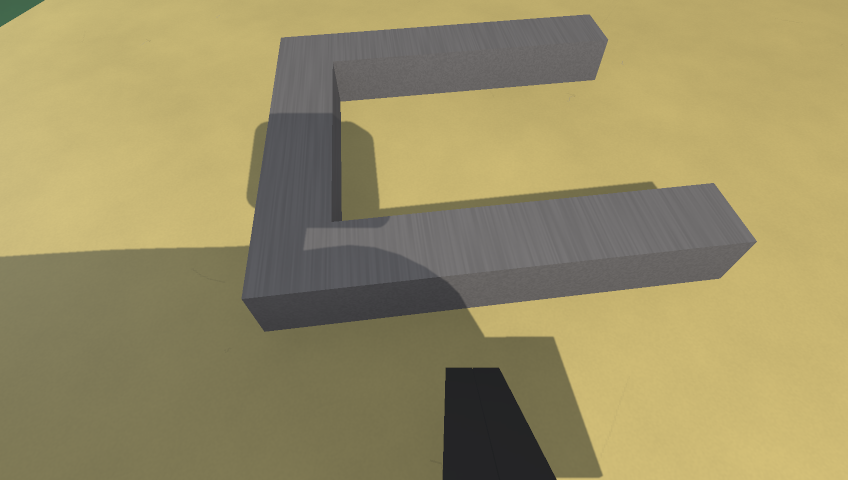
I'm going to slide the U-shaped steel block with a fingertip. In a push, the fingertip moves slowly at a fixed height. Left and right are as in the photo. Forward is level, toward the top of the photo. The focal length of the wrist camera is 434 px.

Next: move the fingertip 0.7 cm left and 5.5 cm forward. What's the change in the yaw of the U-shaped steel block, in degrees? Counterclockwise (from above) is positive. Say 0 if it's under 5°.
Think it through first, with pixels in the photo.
The push goes from (471, 388) to (439, 216).
In the photo, it goes mostly up.
The center of mass is at (426, 140). Projected to the push's height, it's at (426, 146).
The push's line passes through the center of mass.
Pushing up, through the center of mass, slides it with almost no turn.
Answer: 0
